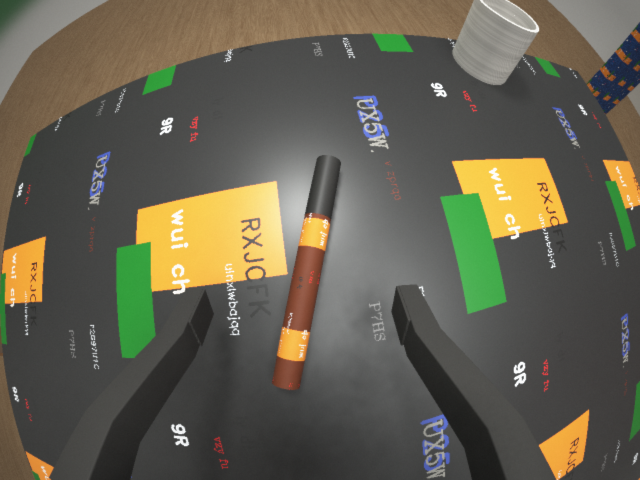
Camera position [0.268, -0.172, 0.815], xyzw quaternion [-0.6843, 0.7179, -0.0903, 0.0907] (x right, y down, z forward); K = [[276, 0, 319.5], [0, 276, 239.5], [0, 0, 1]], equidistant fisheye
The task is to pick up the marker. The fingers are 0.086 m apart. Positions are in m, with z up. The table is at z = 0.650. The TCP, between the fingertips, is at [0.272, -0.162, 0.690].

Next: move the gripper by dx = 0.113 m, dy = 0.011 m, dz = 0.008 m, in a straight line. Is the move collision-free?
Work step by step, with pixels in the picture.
Path of the gripper's tip: [299, 302] to [275, 96]
Height above the table: 0.040 m to 0.048 m
Nothing is in the way.
Answer: Yes.
